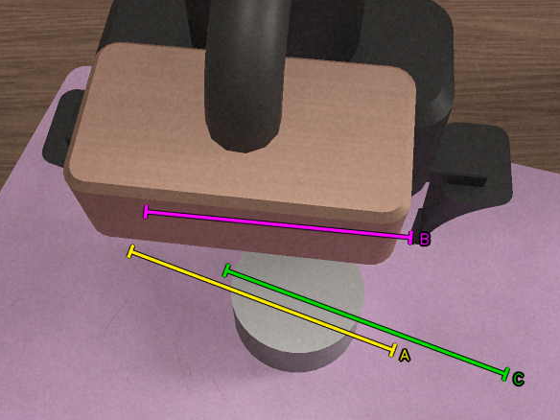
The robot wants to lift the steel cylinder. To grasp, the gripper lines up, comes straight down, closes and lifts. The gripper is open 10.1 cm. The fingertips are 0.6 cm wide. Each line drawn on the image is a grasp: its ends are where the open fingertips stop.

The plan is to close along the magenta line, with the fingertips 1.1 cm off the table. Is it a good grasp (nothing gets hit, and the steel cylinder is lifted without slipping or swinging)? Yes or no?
No
